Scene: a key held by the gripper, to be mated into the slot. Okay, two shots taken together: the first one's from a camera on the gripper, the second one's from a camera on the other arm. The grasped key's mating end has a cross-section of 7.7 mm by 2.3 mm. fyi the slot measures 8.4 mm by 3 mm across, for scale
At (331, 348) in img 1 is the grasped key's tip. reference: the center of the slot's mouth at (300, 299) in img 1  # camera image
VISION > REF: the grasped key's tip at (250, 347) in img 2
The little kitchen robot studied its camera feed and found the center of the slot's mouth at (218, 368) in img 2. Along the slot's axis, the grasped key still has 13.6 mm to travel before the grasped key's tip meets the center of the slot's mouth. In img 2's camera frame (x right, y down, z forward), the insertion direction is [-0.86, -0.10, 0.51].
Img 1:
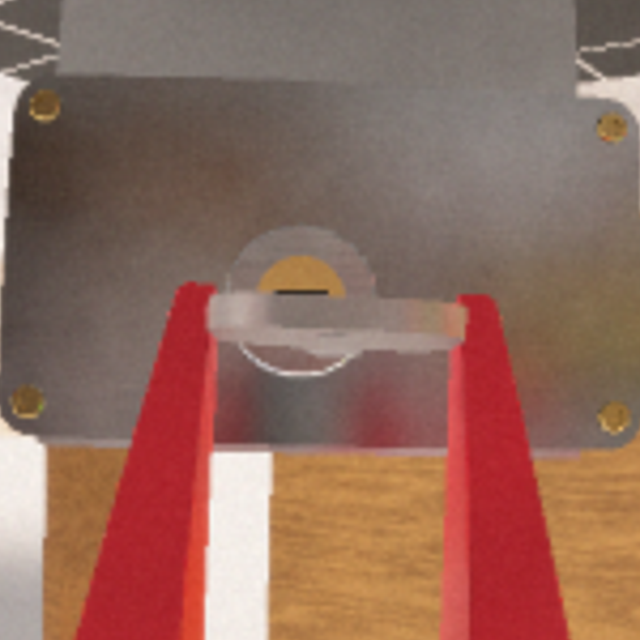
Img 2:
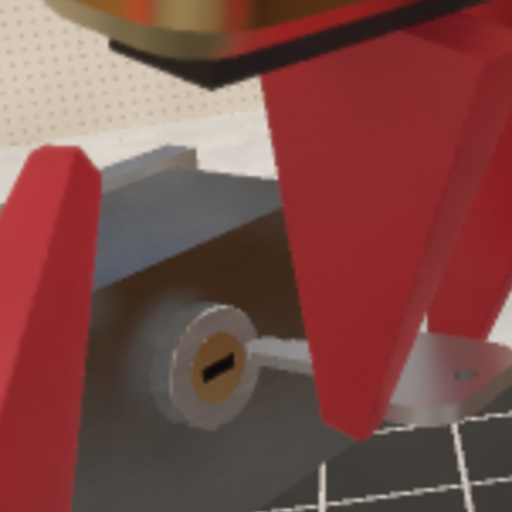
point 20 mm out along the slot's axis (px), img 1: (306, 283)
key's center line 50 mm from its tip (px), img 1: (338, 313)
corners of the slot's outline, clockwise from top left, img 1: (273, 289), (328, 291), (327, 310), (273, 308)
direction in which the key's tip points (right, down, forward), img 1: [0.00, 0.10, 1.00]
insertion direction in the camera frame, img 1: [-0.05, 0.10, 0.99]
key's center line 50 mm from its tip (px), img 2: (489, 388)
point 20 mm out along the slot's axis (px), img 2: (298, 386)
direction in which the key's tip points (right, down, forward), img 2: [-0.88, -0.08, 0.47]
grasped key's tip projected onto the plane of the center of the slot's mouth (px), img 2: (196, 335)
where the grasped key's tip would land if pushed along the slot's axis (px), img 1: (325, 354)
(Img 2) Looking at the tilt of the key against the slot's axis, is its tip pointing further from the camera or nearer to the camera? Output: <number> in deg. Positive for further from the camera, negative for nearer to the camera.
-2
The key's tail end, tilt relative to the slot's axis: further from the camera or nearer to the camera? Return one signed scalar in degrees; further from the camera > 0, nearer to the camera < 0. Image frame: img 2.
2
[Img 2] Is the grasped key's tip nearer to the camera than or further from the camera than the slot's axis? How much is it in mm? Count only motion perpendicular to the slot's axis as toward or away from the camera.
nearer, 7.8 mm
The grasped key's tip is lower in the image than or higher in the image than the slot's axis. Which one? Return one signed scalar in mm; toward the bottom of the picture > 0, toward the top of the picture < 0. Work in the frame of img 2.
-5.0
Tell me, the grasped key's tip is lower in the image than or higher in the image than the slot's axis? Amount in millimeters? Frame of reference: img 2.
higher, 5.0 mm
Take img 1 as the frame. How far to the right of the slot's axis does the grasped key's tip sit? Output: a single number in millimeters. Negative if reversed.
3.8
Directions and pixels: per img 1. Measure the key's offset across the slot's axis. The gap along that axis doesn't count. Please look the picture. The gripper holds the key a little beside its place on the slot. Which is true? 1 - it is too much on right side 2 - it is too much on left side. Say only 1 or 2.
1
